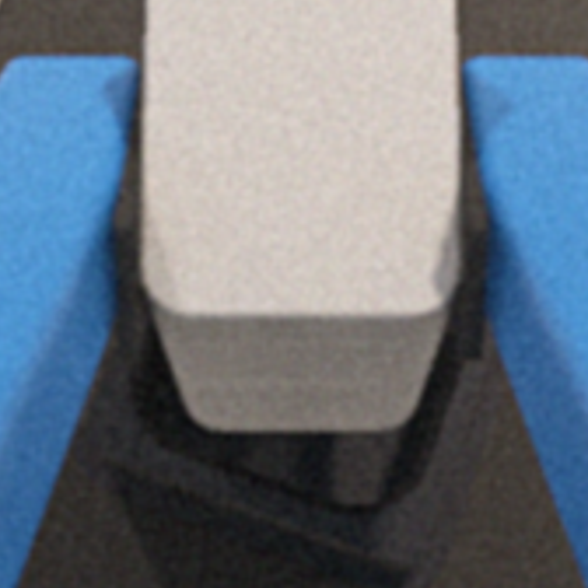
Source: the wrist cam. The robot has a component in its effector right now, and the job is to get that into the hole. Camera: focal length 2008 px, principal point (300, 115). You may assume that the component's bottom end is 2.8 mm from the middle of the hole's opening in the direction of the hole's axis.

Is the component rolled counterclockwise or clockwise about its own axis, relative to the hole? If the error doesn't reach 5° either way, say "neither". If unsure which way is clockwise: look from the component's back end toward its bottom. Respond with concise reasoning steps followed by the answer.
Across its bottom, its midline runs from (186, 282) to (415, 282)
Matched to the hole, that would run from (193, 244) to (409, 321)
So it's rolled about 20° counterclockwise
So: Counterclockwise
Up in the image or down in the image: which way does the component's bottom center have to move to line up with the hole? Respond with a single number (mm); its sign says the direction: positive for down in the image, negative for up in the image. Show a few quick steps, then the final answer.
Bottom at (300, 282), hole at (318, 305)
Gap along the axis ≈ 2.8 mm
Pushed straight in, it lands at (301, 287)
Its miss has a component of 17.4 px up in the image
Scale that way ≈ 11.69 px/mm
Offset = 17.4 / 11.69 = 1.5 mm
So: 1.5
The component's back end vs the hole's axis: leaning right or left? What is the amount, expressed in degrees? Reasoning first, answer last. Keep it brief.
Bottom at (300, 282)
30 mm back along its center line: (300, 191)
If it were straight, that would be at (292, 211)
The difference has a component of 8.5 px right
At about 14.45 px/mm, that's 8.5 / 14.45 = 0.6 mm
Its back end leans asin(0.6 / 30) = 1° that way, so its bottom points left
So: 1° right
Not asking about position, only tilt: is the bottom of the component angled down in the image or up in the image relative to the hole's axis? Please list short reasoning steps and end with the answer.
Bottom at (300, 282)
30 mm back along its center line: (300, 191)
If it were straight, that would be at (292, 211)
The difference has a component of 20.3 px up in the image
At about 14.16 px/mm, that's 20.3 / 14.16 = 1.4 mm
Its back end leans asin(1.4 / 30) = 3° that way, so its bottom points down in the image
So: Down
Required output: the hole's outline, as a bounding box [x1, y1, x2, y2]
[121, 98, 511, 523]
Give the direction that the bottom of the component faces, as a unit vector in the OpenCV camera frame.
[0.00, 0.29, 0.96]
